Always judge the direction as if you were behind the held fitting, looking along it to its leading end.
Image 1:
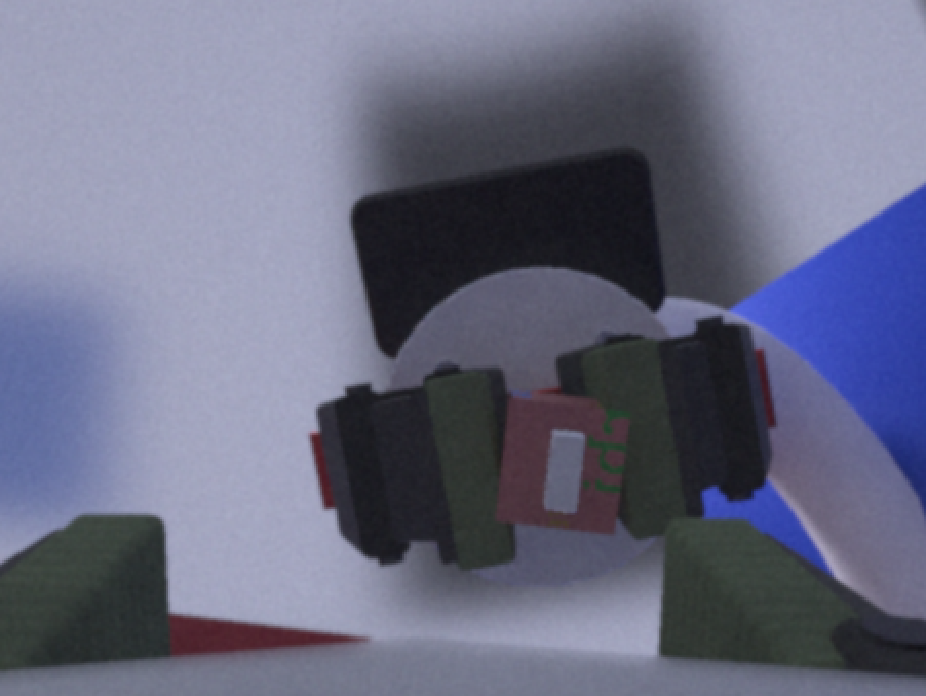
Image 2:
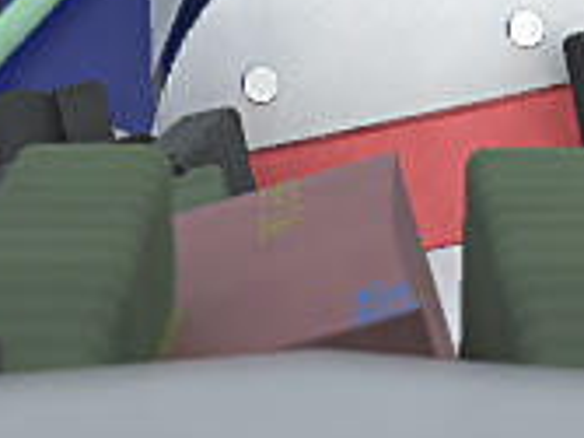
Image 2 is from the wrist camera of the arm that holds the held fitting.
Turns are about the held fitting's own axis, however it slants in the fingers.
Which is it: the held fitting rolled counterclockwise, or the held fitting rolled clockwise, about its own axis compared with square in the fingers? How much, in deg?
counterclockwise, 17.2 deg
